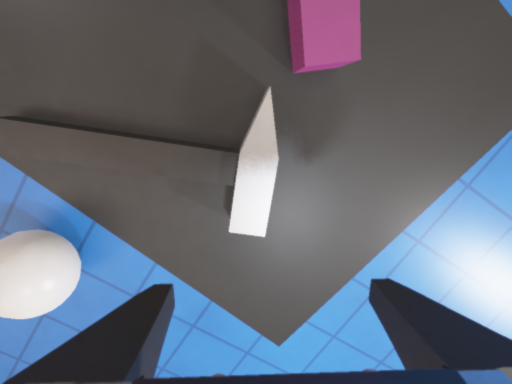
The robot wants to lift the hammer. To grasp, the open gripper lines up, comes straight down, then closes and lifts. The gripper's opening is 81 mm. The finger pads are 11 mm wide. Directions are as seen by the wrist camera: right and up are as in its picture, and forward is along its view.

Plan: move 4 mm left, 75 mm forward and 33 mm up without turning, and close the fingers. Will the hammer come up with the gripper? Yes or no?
Yes

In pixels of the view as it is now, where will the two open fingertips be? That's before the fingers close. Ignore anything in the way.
(199, 204) and (320, 202)

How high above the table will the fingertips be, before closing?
14 mm

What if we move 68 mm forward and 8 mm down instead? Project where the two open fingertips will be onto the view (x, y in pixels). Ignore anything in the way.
(203, 270) and (329, 267)

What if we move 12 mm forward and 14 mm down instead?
(181, 316) and (359, 311)

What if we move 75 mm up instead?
(174, 110) and (369, 109)

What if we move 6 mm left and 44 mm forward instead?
(185, 267) and (329, 263)
